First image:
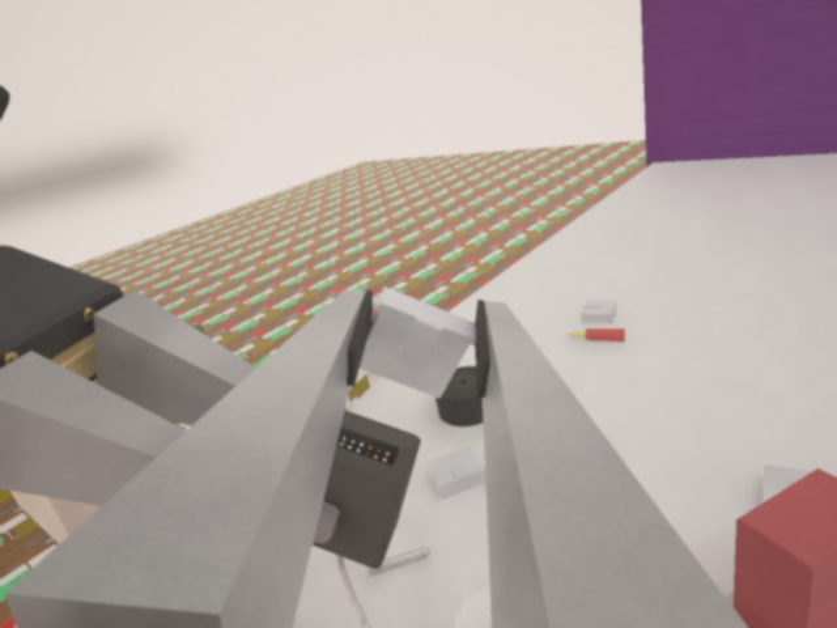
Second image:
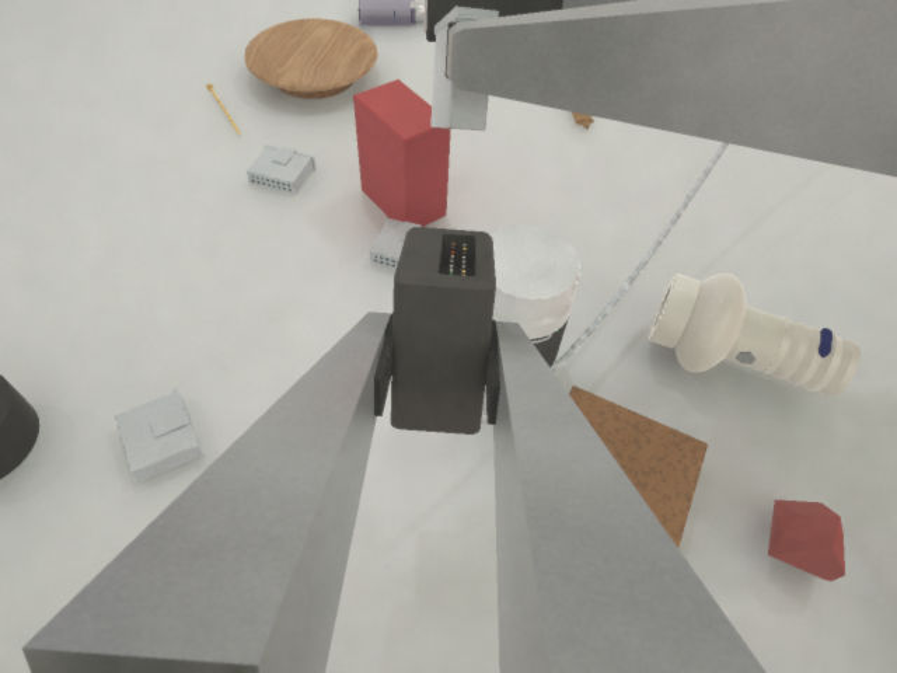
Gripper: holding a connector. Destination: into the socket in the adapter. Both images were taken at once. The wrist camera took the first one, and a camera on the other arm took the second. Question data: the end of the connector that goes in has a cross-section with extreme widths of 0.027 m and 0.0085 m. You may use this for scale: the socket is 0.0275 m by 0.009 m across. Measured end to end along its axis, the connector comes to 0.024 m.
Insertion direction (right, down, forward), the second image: [-0.06, 0.87, 0.49]
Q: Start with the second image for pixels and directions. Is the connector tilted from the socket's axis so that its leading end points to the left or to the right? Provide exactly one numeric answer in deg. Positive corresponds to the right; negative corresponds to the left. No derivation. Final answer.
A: 0
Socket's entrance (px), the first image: (356, 442)
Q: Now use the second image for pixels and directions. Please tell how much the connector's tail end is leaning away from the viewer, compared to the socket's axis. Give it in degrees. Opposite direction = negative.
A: 11
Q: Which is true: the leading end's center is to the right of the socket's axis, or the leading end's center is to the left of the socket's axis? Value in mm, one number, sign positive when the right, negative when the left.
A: -3
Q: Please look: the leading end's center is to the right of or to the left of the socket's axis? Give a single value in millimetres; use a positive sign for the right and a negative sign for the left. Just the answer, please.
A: -3
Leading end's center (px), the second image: (456, 128)
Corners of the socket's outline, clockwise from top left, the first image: (322, 420), (400, 447), (392, 466), (311, 436)
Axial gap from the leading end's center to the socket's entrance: 28 mm
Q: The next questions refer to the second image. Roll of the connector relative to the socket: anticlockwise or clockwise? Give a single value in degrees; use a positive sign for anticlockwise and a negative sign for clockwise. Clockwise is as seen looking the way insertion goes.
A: 11
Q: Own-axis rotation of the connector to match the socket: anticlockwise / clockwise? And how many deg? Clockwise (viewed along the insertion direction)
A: Clockwise, 11°
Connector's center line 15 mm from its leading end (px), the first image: (418, 336)
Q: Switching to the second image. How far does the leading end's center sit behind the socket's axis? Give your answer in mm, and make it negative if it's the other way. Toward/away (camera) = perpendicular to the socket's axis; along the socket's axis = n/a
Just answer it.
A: 8
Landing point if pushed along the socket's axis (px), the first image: (381, 445)
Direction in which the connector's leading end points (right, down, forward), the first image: [-0.38, 0.78, 0.50]
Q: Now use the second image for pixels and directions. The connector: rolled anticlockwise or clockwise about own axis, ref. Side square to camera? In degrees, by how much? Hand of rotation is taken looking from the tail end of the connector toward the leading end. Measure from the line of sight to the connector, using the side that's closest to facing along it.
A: Anticlockwise, 11°
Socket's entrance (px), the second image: (458, 253)
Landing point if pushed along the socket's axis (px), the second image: (448, 241)
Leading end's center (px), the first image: (399, 374)
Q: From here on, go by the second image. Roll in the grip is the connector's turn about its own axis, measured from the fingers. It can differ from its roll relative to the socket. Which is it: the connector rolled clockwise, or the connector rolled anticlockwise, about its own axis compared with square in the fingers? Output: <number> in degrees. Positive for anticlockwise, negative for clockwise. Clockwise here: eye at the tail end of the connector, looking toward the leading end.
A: -1
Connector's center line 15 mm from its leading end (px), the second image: (460, 60)
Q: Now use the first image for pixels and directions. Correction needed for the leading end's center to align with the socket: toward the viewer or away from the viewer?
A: Toward
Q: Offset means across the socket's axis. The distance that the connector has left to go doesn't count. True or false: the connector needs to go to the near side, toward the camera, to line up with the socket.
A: True
